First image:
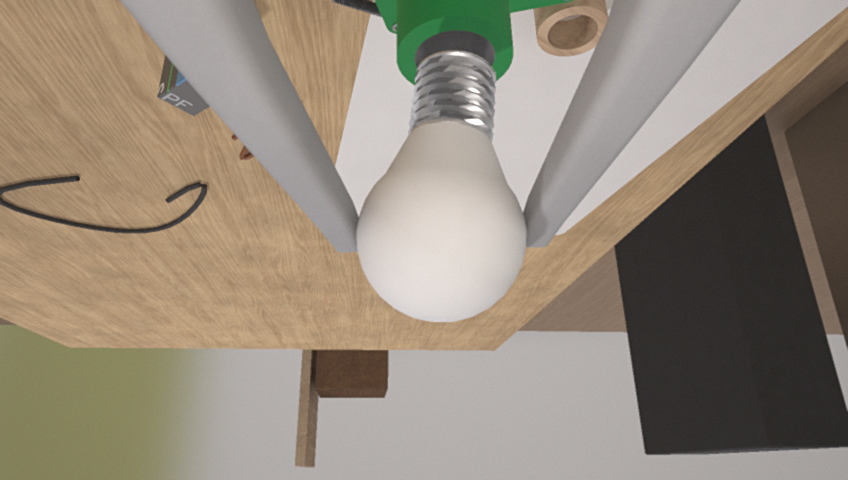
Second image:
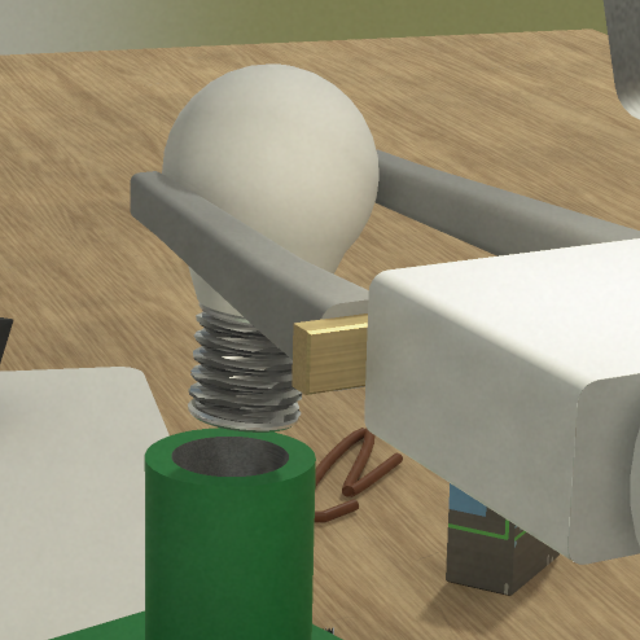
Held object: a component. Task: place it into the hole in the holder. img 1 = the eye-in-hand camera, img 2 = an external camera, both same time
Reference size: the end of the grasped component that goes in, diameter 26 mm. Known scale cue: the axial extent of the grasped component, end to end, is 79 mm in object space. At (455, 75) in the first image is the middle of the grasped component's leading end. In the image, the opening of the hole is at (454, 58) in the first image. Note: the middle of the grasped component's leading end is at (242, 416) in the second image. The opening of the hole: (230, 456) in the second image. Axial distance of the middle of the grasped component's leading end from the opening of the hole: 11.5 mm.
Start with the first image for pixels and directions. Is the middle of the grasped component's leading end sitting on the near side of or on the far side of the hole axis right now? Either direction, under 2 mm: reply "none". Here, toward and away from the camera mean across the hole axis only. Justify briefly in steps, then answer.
The first image: leading end at (455, 75), hole at (454, 58)
The second image: leading end at (242, 416), hole at (230, 456)
Let g be the gap along the axis, d the offset away from the first image's camera, and s the offset to the right in the first image
s ≈ 0.2 mm
In the first image it looks 5.1 mm out along the axis: 0.77 g + 0.64 d = 5.1
In the second image it looks 2.7 mm across the axis (right is positive): -0.48 d - 0.88 s = 2.7
Solving: g = 11.6 mm, d = -6.0 mm
Final answer: near side
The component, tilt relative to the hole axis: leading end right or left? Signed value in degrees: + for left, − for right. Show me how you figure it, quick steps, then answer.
Leading end at (455, 75)
50 mm back along its center line: (442, 220)
If it were straight, that would be at (462, 220)
The difference has a component of 19.3 px left
At about 3.54 px/mm, that's 19.3 / 3.54 = 5.5 mm
Its rear end leans asin(5.5 / 50) = 6° that way, so its leading end points right
Final answer: -6
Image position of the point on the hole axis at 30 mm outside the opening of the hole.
(457, 136)
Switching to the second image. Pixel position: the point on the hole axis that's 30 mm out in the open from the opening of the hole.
(231, 330)
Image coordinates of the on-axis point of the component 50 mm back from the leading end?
(267, 197)
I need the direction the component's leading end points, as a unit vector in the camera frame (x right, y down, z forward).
[-0.12, 0.95, 0.28]
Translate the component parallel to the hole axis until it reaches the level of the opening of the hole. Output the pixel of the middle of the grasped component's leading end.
(242, 464)
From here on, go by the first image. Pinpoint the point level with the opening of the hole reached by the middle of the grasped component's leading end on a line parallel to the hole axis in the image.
(454, 46)
